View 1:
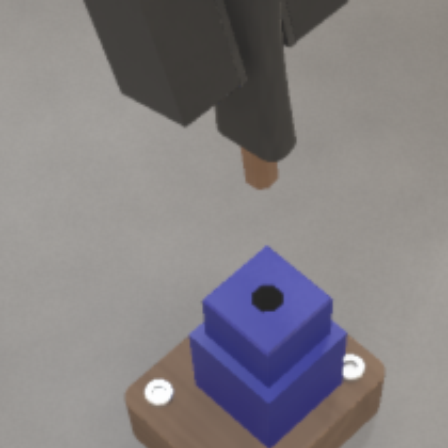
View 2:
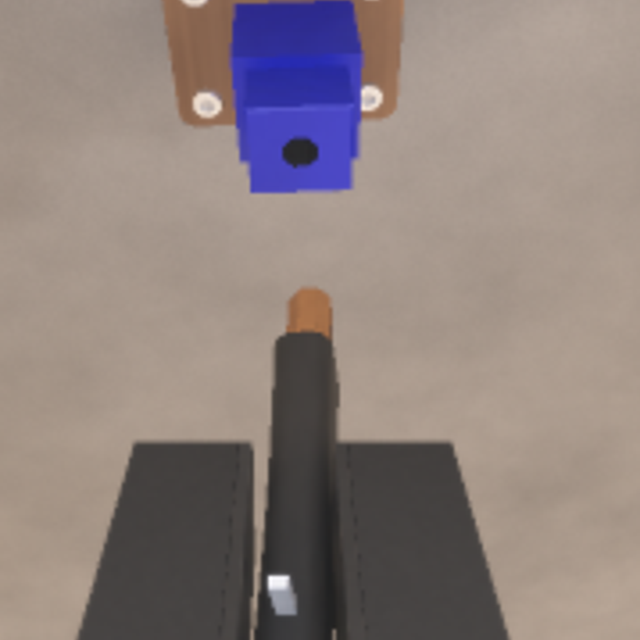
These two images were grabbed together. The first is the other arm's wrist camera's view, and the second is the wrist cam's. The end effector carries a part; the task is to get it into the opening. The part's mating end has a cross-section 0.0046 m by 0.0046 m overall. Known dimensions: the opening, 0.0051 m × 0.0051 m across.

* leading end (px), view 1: [261, 177]
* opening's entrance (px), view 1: [267, 298]
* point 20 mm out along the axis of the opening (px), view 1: [266, 221]
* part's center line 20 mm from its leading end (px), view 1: [248, 76]
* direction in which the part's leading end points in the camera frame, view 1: [0.07, 0.35, 0.93]
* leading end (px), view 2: [310, 299]
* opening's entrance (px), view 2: [300, 152]
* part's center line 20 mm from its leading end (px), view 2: [303, 459]
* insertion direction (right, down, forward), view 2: [-0.03, -0.64, 0.77]
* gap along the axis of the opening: 28.7 mm
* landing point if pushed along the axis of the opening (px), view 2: [301, 147]
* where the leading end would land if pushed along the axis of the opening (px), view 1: [264, 294]
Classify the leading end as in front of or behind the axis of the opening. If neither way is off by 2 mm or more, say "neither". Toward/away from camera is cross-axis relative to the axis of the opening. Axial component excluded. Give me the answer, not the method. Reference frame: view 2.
neither
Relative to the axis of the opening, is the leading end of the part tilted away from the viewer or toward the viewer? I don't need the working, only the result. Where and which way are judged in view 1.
away
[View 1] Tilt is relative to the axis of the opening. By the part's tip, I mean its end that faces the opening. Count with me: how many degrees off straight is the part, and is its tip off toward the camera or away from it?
2 degrees, away from the camera.
